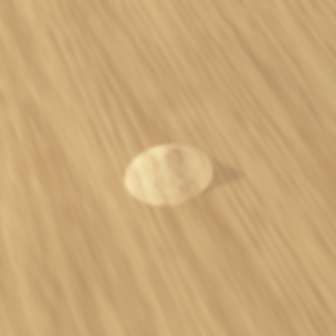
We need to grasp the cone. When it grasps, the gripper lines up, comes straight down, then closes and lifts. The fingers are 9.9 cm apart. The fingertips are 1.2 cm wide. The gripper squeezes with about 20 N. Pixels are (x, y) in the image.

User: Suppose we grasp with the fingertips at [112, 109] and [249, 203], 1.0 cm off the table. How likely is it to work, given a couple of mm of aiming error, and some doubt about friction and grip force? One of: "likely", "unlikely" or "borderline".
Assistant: unlikely
